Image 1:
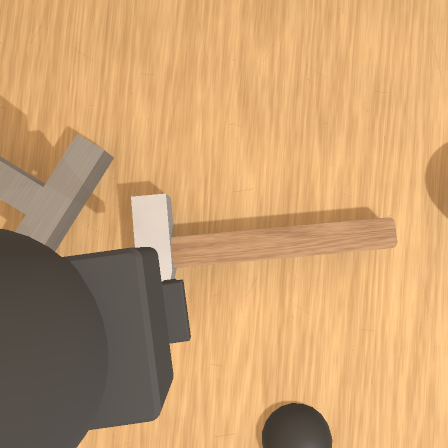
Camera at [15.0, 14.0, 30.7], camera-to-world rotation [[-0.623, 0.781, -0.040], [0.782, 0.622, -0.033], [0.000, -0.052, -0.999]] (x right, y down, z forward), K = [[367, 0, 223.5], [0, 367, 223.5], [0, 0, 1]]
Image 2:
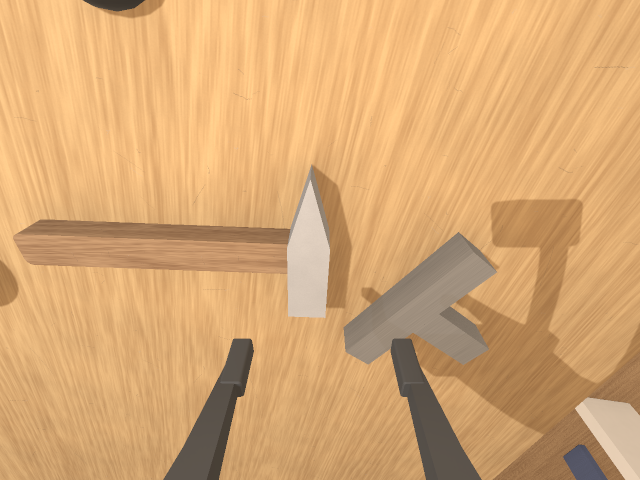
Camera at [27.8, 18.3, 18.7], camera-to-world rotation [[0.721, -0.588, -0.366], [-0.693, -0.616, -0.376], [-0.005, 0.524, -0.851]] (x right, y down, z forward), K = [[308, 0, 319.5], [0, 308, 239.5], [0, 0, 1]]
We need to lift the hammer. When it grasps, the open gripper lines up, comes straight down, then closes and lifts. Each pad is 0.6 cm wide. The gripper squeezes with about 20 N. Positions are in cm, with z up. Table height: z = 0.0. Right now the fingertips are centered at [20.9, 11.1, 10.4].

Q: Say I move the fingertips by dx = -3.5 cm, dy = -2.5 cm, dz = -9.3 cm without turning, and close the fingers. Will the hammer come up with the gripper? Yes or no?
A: Yes

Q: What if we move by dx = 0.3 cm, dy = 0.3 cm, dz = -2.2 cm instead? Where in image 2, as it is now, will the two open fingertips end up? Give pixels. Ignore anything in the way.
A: [260, 298] and [382, 298]

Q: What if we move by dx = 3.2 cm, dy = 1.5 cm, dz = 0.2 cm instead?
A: [279, 283] and [442, 283]

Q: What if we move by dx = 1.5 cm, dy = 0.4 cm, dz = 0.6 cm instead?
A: [267, 332] and [420, 332]

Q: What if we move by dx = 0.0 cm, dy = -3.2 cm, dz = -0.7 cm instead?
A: [310, 365] and [430, 365]
